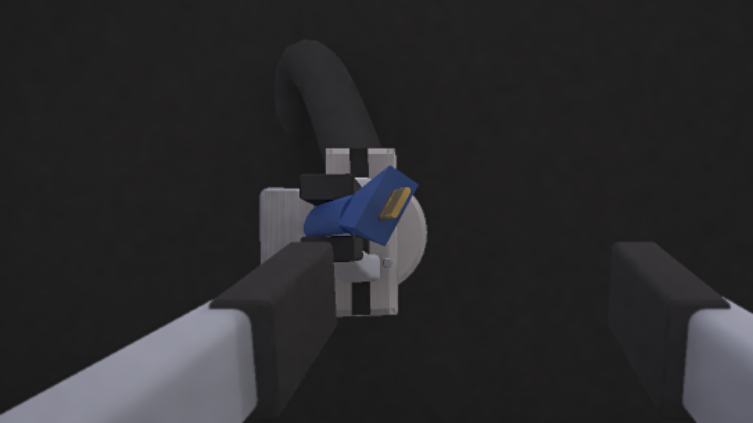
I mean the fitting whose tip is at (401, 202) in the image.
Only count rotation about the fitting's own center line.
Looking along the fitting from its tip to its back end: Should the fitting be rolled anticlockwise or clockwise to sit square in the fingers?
Anticlockwise
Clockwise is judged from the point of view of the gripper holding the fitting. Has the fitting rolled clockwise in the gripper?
No
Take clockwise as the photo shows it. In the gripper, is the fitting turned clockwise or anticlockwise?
Clockwise
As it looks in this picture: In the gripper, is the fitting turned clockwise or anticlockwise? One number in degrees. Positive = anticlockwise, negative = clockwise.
-31
